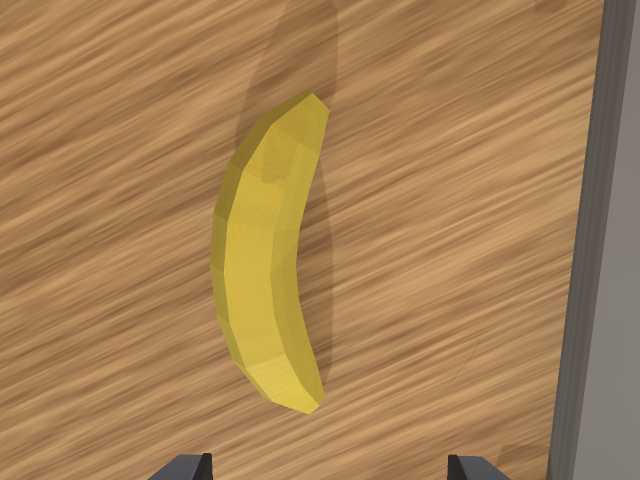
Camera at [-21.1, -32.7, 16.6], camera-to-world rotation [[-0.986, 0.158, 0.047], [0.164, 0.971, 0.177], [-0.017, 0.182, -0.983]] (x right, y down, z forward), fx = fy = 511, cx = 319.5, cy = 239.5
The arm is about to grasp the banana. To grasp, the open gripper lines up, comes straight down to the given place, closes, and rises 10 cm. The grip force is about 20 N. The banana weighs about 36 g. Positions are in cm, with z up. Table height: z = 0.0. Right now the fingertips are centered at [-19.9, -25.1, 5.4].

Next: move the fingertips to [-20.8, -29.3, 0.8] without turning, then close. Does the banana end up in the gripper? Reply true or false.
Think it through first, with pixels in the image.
Open fingertips: [244, 255] and [424, 255]
Their height above the table: 0.8 cm
Way in: a finger hits the banana at [234, 273].
Answer: false

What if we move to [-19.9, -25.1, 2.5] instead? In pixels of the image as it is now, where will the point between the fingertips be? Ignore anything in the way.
[329, 407]

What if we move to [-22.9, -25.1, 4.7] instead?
[445, 435]

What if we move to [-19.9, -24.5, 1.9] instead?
[332, 415]

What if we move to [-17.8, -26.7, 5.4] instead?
[230, 418]

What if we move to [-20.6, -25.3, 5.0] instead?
[356, 446]
